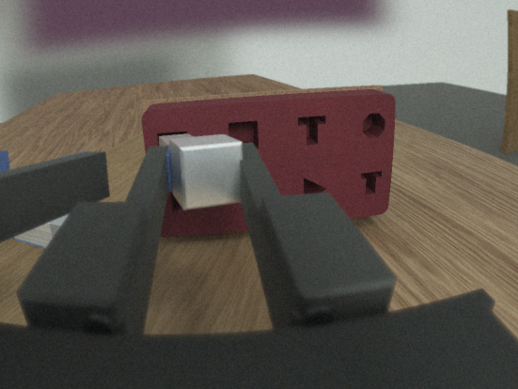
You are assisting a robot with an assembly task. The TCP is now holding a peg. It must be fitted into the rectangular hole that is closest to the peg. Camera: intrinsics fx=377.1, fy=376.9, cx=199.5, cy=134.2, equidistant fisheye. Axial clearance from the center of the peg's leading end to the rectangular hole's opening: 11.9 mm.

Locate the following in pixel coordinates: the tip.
(174, 144)
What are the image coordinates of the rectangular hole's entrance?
(172, 141)
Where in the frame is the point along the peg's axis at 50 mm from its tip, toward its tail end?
(195, 161)
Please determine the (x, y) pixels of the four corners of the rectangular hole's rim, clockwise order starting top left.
(156, 133), (186, 131), (188, 149), (158, 151)
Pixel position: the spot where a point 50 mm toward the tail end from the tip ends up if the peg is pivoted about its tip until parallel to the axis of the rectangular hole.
(167, 174)
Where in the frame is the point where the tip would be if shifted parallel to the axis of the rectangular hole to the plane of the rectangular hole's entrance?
(175, 139)
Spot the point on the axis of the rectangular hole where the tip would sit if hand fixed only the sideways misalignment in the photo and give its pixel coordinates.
(171, 147)
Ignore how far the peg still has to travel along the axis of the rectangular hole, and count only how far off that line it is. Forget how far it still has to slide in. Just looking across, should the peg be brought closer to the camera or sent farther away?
farther away
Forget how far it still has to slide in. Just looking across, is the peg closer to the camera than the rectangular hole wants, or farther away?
closer
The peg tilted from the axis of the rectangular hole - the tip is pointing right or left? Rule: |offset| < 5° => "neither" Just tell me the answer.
left
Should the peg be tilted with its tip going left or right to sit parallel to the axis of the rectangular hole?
right
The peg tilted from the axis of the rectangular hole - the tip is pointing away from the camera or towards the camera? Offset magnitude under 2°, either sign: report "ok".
away
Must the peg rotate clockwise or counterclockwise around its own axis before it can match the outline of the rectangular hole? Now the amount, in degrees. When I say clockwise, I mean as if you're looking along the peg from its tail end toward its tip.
counterclockwise, 2°
